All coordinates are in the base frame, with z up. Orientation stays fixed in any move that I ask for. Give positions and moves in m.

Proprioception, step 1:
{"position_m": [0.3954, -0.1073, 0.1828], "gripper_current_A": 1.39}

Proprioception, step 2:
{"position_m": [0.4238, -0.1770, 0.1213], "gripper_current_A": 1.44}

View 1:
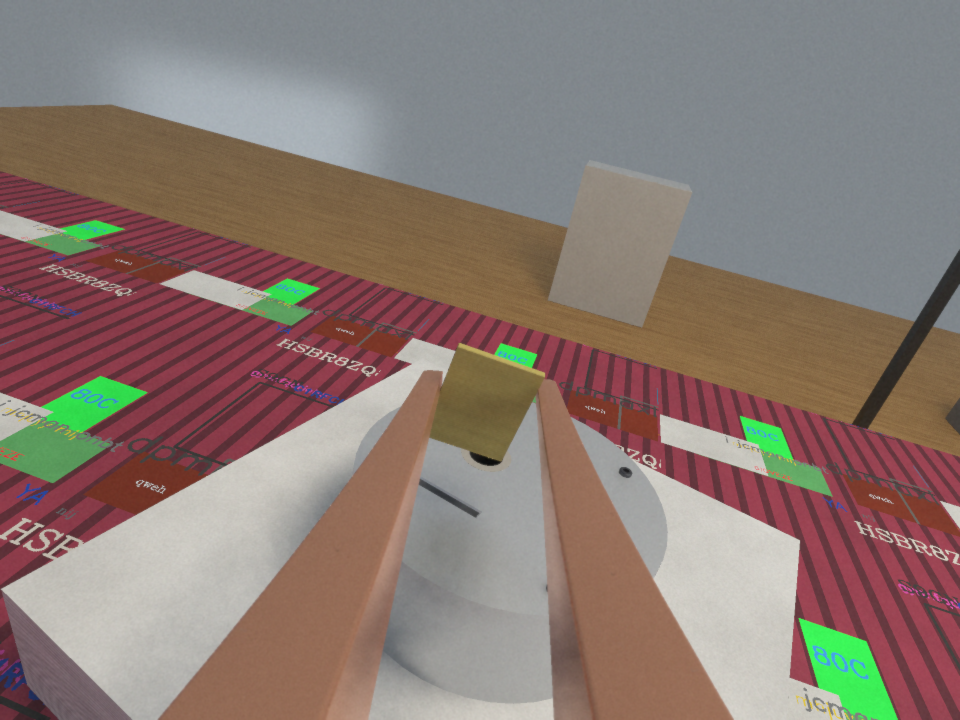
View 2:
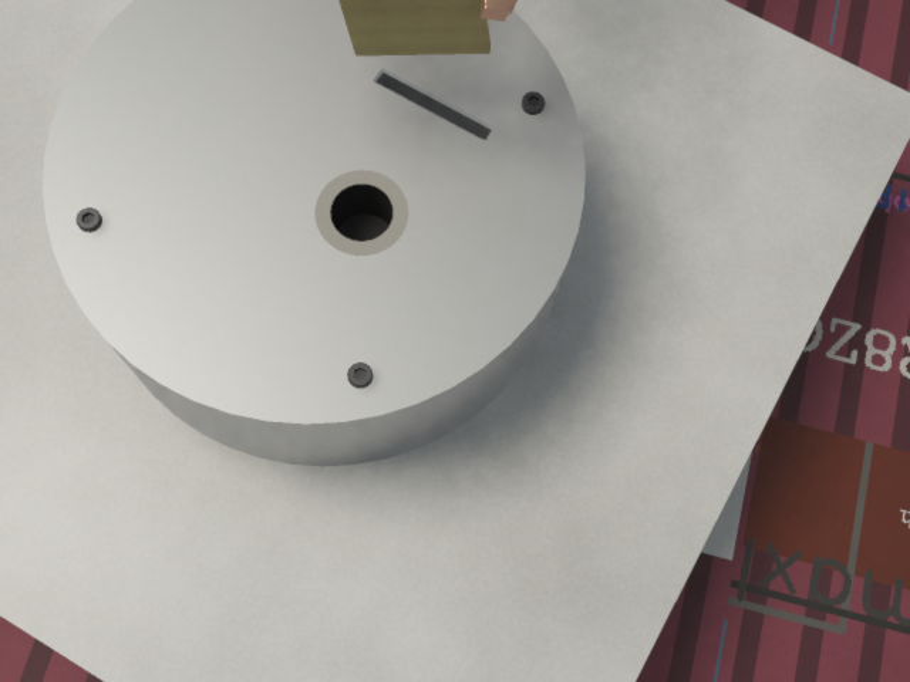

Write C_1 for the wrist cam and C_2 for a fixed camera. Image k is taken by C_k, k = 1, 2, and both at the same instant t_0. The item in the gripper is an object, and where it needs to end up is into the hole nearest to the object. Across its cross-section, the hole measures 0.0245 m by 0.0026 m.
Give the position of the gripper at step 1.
[0.3954, -0.1073, 0.1828]
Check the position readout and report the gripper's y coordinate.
-0.1770
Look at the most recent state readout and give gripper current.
1.44 A
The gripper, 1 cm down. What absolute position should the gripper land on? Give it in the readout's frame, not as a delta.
[0.4238, -0.1770, 0.1113]
